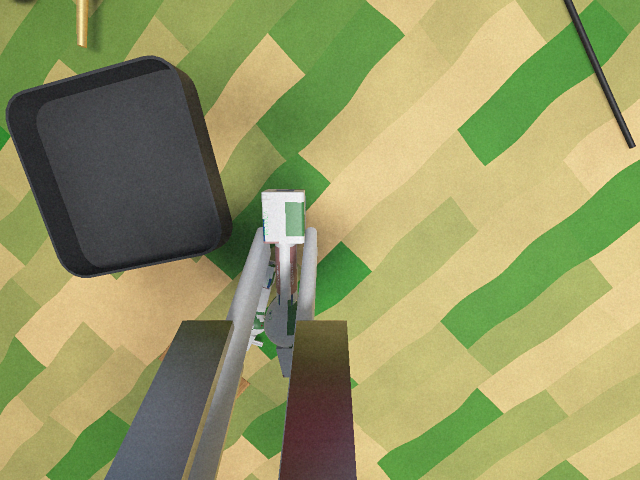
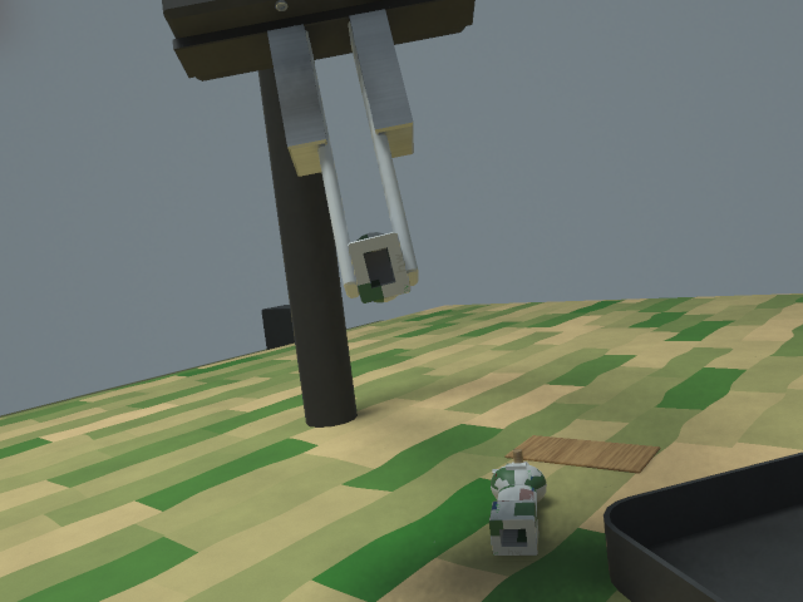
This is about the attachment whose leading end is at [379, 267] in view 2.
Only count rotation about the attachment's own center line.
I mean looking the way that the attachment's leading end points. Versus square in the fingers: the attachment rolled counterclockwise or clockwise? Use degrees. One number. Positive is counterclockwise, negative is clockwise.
-2

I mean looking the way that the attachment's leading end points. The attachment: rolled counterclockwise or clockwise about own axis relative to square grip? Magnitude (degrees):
Clockwise, 2°

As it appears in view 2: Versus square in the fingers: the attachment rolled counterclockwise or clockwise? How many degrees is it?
Counterclockwise, 2°
